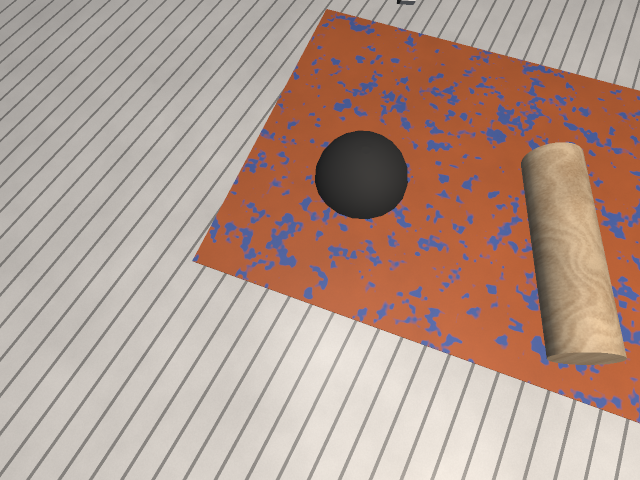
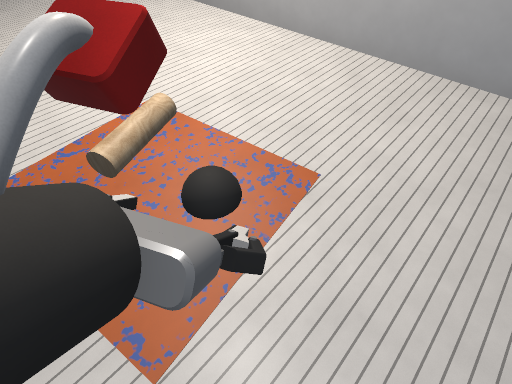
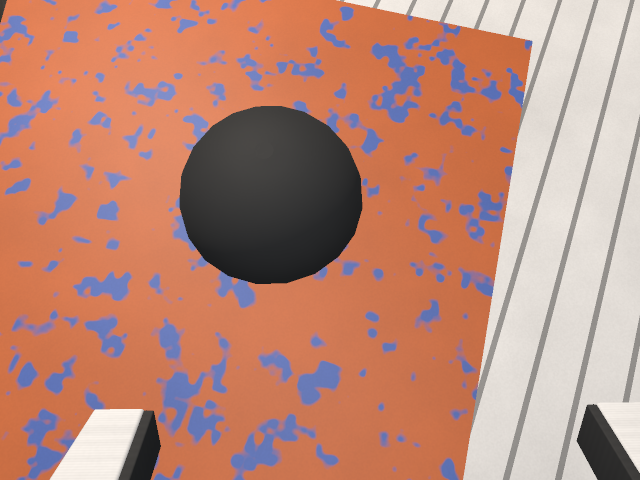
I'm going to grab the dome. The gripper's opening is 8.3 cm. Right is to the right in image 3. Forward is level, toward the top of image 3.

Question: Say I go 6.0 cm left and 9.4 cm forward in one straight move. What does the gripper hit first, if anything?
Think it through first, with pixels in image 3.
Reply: Path of the gripper's tip: (369, 424) to (128, 45)
Height above the table: 8.2 cm to 8.2 cm
Nothing is in the way.
Answer: Nothing
